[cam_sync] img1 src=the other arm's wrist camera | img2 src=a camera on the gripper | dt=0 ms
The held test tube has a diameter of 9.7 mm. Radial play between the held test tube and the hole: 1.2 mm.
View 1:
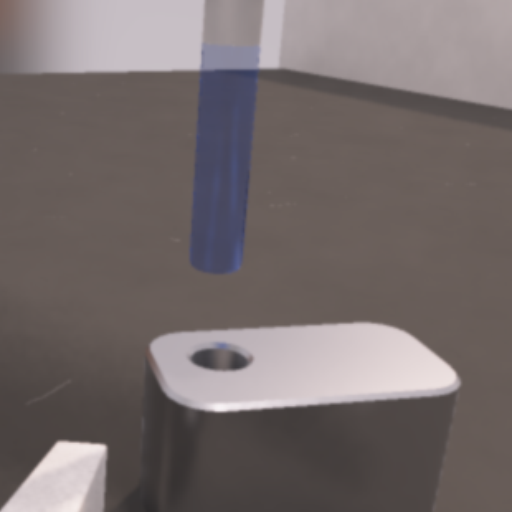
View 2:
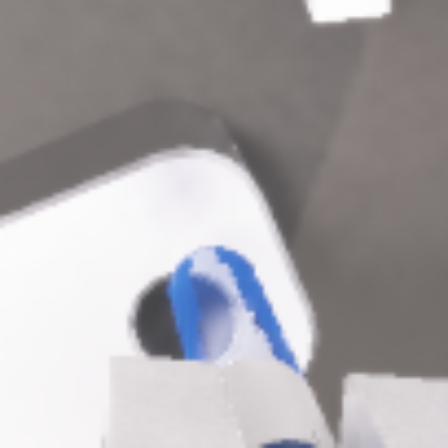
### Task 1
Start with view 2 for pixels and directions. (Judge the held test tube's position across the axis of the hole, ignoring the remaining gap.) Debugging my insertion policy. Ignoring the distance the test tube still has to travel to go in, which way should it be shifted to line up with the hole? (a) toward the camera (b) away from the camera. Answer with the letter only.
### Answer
b
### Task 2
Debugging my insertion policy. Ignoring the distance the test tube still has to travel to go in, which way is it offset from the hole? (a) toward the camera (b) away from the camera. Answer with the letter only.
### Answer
a
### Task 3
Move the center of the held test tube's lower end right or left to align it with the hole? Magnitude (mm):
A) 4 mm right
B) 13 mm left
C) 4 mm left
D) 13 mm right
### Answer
C
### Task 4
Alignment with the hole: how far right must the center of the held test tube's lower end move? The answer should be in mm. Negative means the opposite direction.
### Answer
-4
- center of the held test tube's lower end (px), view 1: [215, 265]
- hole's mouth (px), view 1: [219, 356]
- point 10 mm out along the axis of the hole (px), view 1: [223, 312]
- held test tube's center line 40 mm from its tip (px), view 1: [231, 41]
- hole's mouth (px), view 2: [185, 326]
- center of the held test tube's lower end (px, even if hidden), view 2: [214, 287]
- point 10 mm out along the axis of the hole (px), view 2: [191, 352]
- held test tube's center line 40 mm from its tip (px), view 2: [258, 413]
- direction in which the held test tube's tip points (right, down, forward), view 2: [0.09, -0.13, 0.99]
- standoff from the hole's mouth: 24 mm
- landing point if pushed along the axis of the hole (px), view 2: [196, 233]
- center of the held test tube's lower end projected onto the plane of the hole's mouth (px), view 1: [206, 379]
